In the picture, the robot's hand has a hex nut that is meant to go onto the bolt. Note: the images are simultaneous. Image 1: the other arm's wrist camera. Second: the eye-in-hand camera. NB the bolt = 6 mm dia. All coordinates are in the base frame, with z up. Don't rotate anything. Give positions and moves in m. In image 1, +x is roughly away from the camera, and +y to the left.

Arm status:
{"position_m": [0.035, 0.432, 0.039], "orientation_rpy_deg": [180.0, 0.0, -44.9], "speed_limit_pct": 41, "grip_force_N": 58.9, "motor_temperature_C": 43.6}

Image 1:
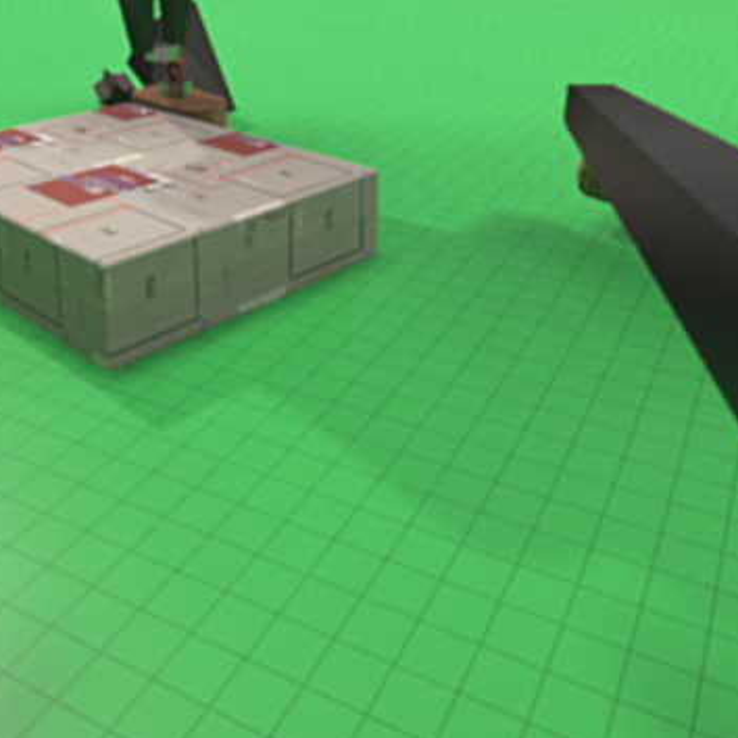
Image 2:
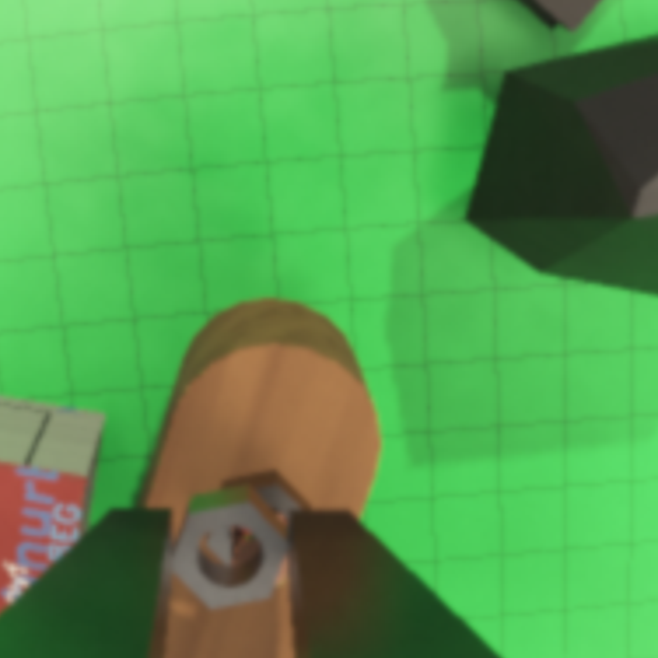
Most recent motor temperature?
43.6 C

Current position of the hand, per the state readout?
[0.035, 0.432, 0.039]
